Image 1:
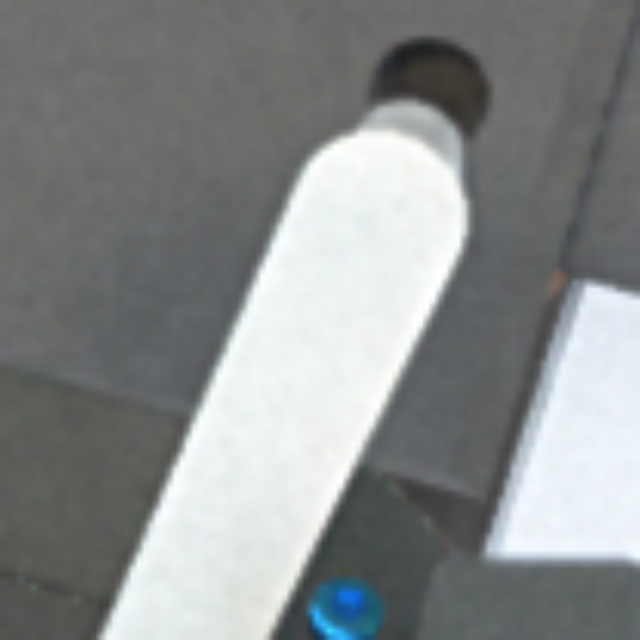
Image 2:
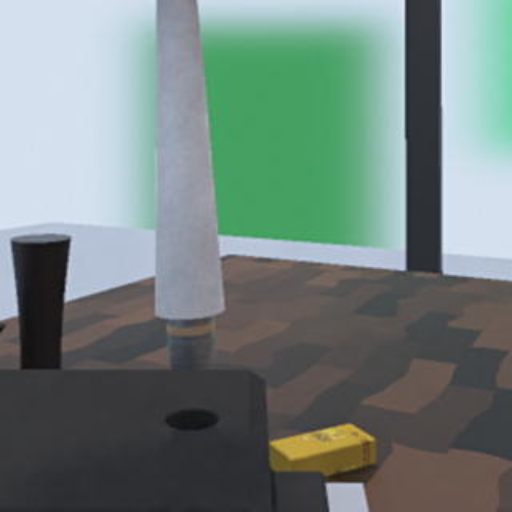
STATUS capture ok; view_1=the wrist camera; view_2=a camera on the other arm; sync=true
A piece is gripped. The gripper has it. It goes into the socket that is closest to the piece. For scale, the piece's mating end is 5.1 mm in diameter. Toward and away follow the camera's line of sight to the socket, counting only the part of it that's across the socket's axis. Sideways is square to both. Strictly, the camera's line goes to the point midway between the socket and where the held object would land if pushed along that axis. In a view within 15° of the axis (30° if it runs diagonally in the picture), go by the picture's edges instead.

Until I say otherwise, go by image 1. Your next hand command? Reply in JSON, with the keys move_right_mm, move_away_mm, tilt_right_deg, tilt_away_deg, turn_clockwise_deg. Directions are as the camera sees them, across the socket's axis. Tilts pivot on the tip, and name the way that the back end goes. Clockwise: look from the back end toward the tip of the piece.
{"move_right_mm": 0.0, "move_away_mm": 0.0, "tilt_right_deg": 3, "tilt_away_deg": 0, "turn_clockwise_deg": 0}
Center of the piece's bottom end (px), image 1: (407, 154)
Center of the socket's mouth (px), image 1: (429, 96)
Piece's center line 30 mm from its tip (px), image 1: (221, 556)
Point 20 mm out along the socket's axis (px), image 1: (346, 325)
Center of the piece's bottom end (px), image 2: (192, 364)
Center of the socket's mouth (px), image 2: (192, 419)
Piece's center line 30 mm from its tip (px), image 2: (180, 85)
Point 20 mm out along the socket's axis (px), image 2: (192, 232)
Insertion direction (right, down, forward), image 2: [0.00, 1.00, -0.01]
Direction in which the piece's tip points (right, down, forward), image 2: [0.04, 1.00, -0.02]
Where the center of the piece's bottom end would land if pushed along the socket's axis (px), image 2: (192, 418)
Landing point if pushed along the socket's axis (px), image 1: (429, 95)
